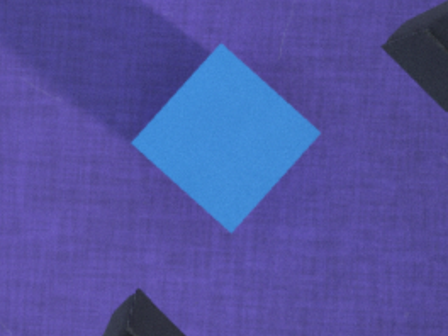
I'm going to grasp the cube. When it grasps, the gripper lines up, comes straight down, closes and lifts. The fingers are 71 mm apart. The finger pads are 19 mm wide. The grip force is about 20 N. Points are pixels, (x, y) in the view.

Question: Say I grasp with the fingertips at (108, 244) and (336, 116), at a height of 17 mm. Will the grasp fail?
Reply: No.
